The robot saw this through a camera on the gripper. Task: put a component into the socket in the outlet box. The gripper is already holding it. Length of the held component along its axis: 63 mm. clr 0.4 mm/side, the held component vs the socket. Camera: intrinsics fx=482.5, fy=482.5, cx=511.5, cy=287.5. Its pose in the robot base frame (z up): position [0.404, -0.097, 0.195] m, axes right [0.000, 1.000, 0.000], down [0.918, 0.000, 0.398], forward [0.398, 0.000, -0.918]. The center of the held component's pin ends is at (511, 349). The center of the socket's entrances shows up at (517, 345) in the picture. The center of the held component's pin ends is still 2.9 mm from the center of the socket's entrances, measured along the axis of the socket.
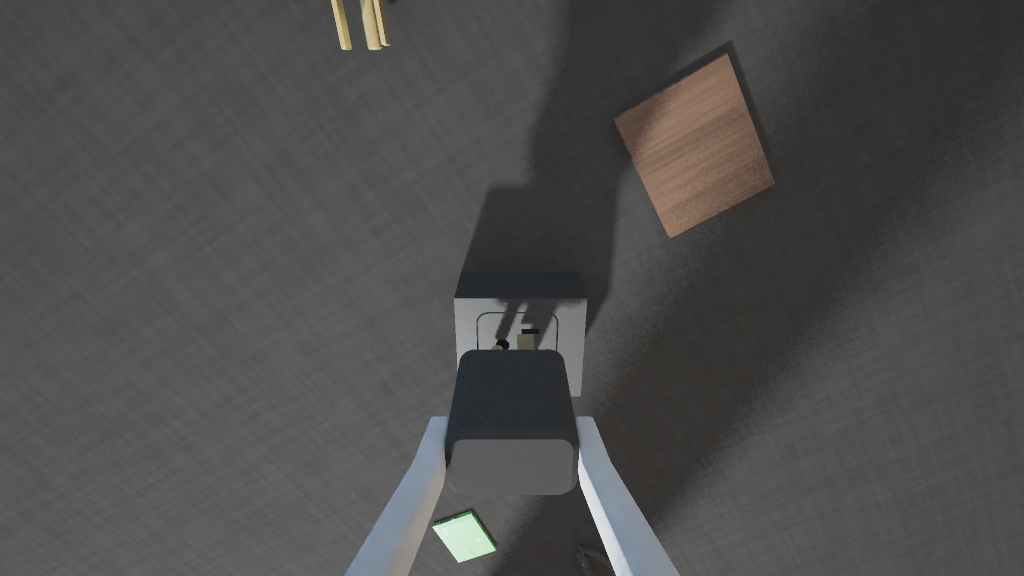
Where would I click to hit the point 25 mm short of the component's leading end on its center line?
(511, 386)
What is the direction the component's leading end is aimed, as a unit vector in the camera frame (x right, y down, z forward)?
[0.00, -0.40, 0.92]
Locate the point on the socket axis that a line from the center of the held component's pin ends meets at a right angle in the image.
(517, 349)
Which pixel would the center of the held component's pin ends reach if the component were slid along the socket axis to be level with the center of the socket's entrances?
(511, 345)
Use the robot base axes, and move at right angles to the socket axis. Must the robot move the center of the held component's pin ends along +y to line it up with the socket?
yes
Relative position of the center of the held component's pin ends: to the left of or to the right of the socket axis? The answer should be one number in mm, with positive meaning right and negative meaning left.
-2
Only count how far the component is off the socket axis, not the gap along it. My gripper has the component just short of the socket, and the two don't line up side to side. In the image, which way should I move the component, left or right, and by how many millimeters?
Right, 2 mm
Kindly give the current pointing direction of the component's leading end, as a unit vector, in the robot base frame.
[0.00, 0.00, -1.00]
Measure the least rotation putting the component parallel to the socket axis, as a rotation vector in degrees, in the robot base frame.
[0, 0, 0]
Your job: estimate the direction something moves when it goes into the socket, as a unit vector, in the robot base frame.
[0.00, 0.00, -1.00]
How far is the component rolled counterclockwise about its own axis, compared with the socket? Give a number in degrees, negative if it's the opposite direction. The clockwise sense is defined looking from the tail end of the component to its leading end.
0
